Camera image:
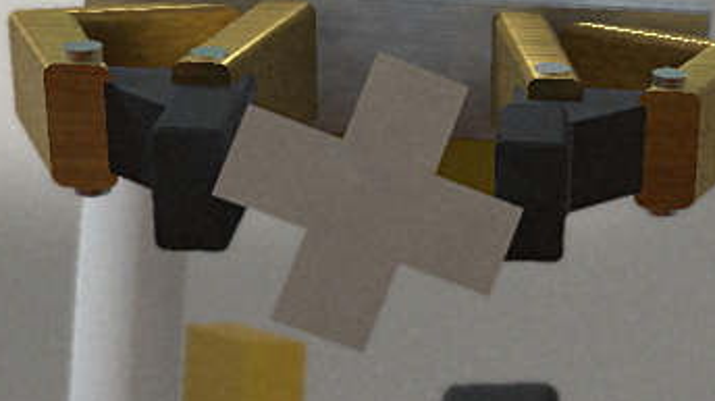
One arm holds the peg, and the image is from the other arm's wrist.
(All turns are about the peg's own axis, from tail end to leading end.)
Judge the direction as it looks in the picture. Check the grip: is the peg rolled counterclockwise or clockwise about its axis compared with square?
clockwise
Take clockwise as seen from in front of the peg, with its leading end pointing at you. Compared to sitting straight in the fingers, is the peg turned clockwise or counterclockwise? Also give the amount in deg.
clockwise, 19°
